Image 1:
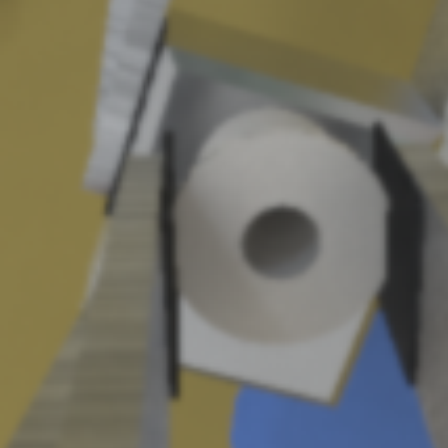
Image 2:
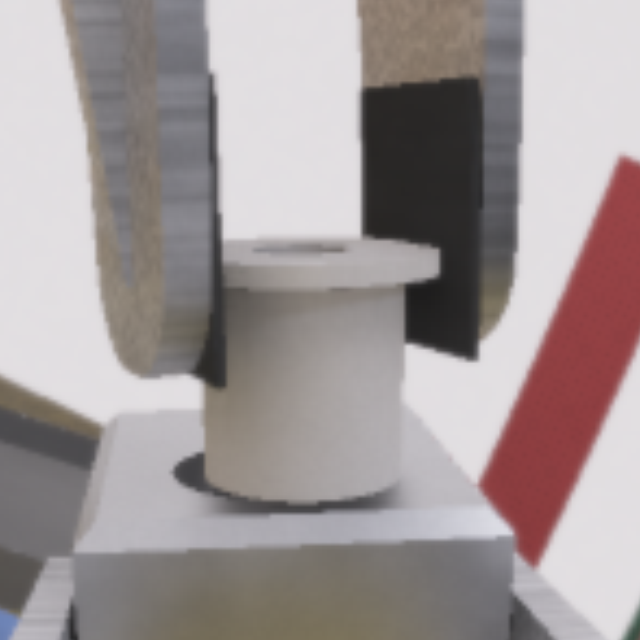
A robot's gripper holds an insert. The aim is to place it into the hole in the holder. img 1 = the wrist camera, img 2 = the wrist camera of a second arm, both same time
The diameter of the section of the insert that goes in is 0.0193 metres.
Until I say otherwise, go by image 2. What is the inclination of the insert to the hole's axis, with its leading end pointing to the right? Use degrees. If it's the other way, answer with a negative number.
0
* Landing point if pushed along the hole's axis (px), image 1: x=267, y=177
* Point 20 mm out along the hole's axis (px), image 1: x=295, y=269
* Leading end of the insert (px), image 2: x=303, y=470

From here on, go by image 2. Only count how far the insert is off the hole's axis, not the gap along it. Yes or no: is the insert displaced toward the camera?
Yes

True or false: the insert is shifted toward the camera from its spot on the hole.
True
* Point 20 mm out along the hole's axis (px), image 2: x=265, y=271
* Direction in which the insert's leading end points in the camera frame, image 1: [-0.02, -0.23, 0.97]
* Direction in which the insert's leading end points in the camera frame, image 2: [0.03, 0.96, 0.29]
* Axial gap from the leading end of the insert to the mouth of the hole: 0.8 mm
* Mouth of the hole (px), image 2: x=269, y=469
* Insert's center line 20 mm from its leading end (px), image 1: x=280, y=237
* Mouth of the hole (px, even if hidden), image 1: x=281, y=207
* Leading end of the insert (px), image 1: x=268, y=179
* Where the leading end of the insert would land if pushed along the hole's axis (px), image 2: x=303, y=478

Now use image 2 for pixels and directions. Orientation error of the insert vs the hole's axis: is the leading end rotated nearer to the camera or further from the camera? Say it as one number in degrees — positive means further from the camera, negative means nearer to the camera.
0
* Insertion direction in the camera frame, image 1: [-0.02, -0.23, 0.97]
